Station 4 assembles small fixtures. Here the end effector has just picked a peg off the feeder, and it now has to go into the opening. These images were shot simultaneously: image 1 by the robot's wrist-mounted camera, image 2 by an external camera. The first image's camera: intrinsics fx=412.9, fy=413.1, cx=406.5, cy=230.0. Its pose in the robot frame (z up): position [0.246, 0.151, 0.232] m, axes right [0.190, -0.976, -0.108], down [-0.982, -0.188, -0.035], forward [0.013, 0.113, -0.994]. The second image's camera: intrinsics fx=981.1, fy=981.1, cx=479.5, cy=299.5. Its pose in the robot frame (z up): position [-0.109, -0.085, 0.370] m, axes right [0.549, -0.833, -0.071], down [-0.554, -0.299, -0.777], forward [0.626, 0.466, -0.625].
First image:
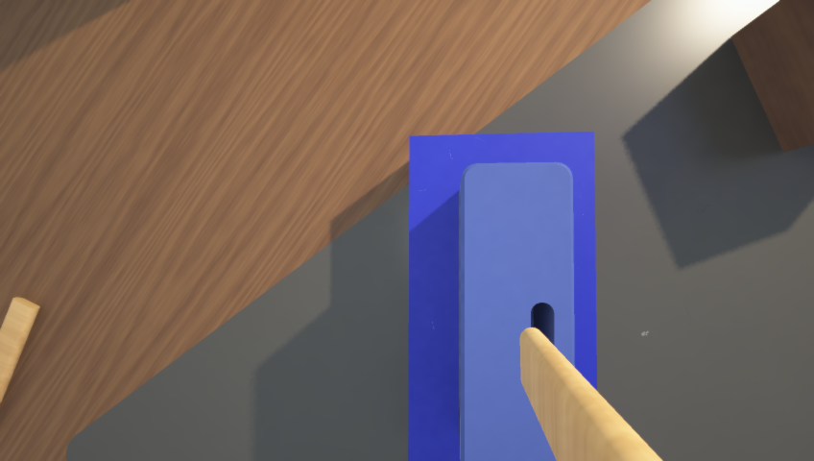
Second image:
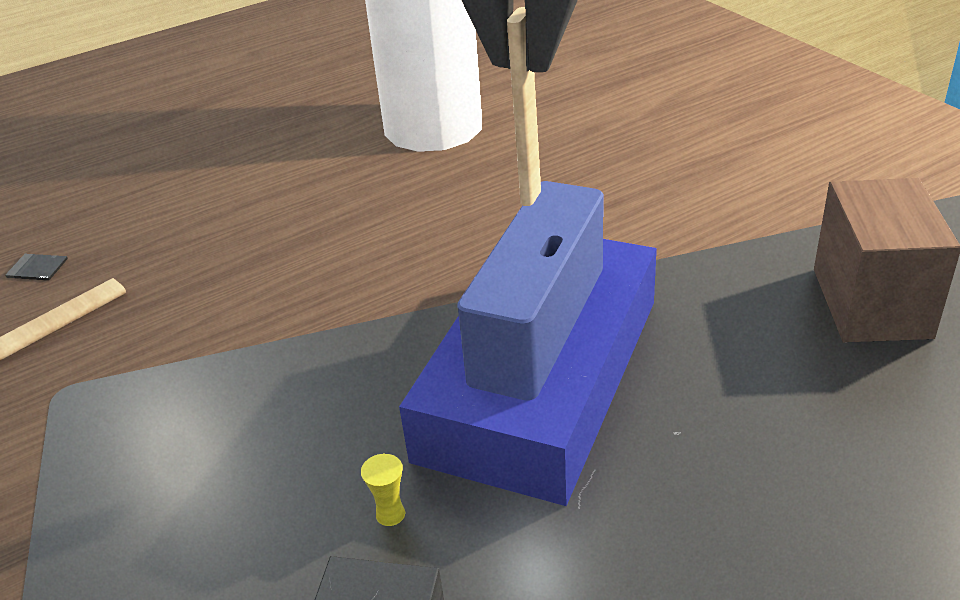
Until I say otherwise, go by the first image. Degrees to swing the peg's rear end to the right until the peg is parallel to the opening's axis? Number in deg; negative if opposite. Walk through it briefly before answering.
Tip at (532, 359)
50 mm back along its center line: (591, 451)
If it were straight, that would be at (598, 453)
The difference has a component of 6.7 px to the left
At about 7.13 px/mm, that's 6.7 / 7.13 = 0.9 mm
Its rear end leans asin(0.9 / 50) = 1° that way, so its tip points to the right
So: 1
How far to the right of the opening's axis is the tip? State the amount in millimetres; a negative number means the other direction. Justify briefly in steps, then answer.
Tip at (532, 359), opening at (542, 329)
Gap along the axis ≈ 28.3 mm
Pushed straight in, it lands at (515, 335)
Its miss has a component of 26.8 px to the left
Scale that way ≈ 3.07 px/mm
Offset = 26.8 / 3.07 = 8.7 mm
So: -8.7
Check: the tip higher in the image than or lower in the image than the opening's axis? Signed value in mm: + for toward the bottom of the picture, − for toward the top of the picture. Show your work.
Tip at (532, 359), opening at (542, 329)
Gap along the axis ≈ 28.3 mm
Pushed straight in, it lands at (515, 335)
Its miss has a component of 6.6 px toward the bottom of the picture
Scale that way ≈ 3.02 px/mm
Offset = 6.6 / 3.02 = 2.2 mm
So: 2.2
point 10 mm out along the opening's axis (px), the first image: (549, 336)
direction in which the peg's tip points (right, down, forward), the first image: [0.13, 0.04, 0.99]
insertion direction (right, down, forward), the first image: [0.11, 0.03, 0.99]
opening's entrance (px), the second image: (551, 246)
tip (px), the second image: (530, 196)
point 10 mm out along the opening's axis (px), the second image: (550, 229)
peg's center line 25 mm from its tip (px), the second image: (527, 150)
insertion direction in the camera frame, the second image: [0.07, 0.78, 0.63]
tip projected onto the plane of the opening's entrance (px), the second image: (533, 245)
